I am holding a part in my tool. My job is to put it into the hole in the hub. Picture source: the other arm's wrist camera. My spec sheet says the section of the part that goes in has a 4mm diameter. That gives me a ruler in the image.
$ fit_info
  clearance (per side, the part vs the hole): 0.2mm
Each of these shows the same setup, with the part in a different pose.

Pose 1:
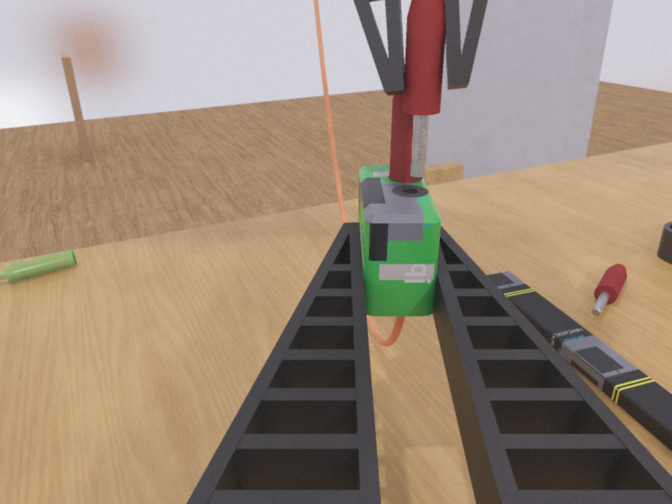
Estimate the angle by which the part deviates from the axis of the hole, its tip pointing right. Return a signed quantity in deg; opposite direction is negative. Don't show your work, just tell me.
0.5

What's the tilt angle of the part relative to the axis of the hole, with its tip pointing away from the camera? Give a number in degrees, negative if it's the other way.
0.1

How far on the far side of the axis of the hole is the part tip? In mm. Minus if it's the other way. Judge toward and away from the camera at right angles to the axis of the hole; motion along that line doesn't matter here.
-1

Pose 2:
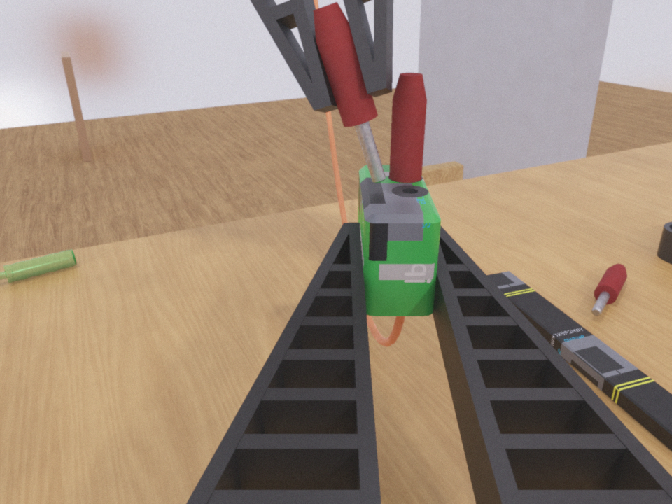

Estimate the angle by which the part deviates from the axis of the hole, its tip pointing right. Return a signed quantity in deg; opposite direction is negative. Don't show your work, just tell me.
18.4

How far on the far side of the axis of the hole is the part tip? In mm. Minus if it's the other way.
1

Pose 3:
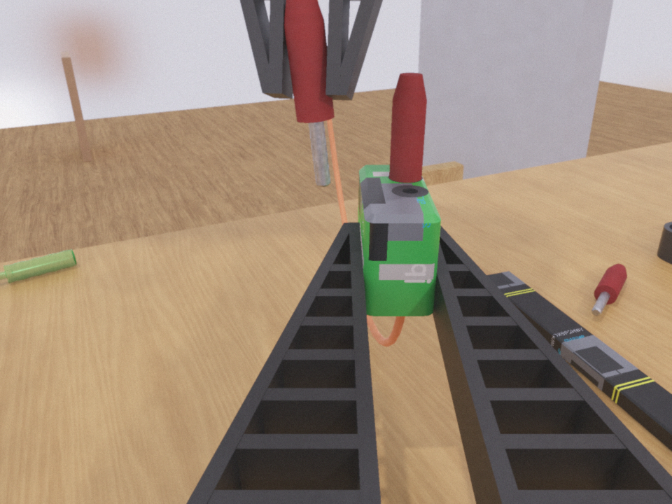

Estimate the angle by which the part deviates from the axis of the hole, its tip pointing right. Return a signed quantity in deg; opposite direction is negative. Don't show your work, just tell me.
6.1

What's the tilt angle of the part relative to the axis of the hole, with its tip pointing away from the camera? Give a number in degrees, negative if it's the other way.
-0.4

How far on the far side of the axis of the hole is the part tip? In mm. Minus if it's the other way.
-7

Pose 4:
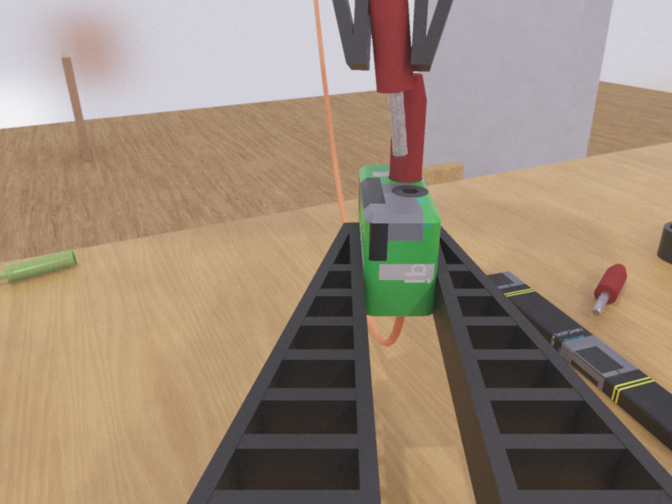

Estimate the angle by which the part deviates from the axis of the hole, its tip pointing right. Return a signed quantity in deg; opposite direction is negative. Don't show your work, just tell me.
7.1

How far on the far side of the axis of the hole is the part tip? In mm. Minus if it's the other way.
0

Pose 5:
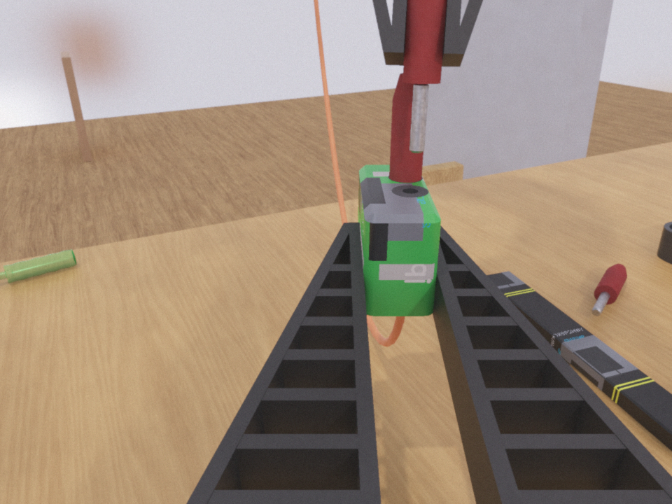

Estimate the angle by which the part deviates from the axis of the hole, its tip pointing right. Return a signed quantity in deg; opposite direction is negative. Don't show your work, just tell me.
-0.3

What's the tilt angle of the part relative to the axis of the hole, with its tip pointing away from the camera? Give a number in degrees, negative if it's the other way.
-5.3

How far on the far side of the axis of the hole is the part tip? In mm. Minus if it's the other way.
-2

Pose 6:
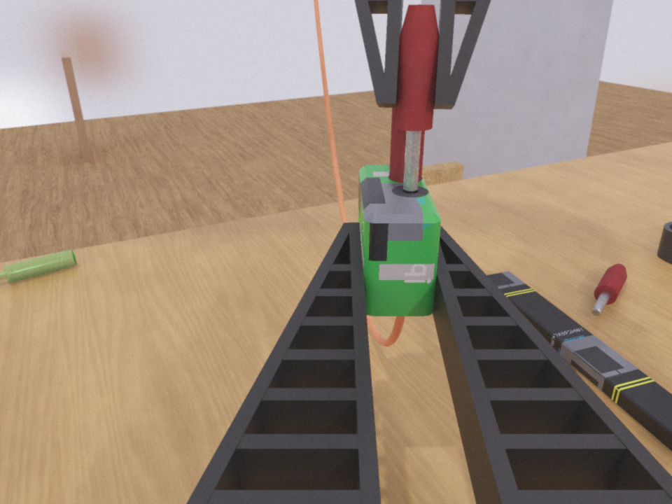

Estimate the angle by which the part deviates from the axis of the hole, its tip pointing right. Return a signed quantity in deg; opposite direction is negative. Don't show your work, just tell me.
0.0

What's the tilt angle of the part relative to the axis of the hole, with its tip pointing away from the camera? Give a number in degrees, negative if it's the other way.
0.0

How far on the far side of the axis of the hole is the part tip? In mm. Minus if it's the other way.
0
